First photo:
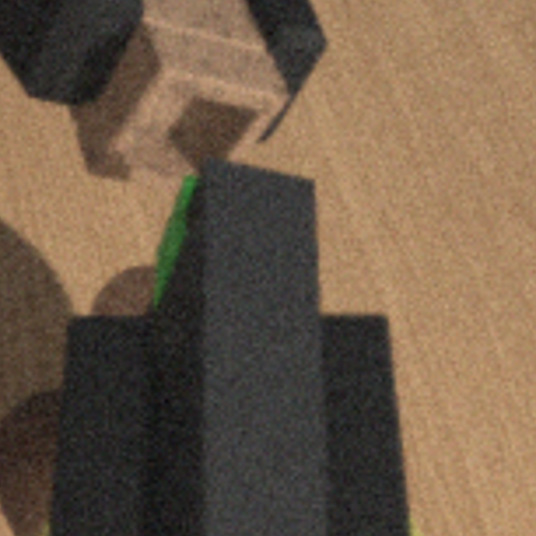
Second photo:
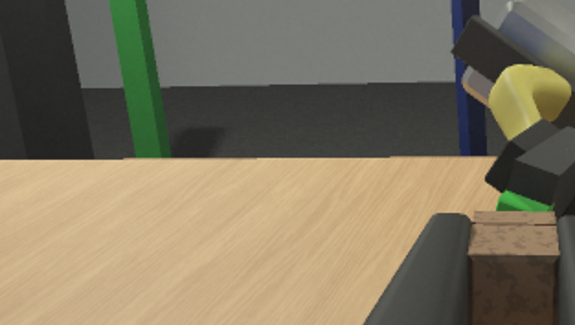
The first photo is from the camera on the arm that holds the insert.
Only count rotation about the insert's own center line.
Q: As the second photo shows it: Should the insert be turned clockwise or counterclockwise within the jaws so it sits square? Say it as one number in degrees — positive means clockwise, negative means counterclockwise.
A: 17
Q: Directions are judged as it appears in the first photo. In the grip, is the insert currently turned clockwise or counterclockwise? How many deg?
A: 17° clockwise
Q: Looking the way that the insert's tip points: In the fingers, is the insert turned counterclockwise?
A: no
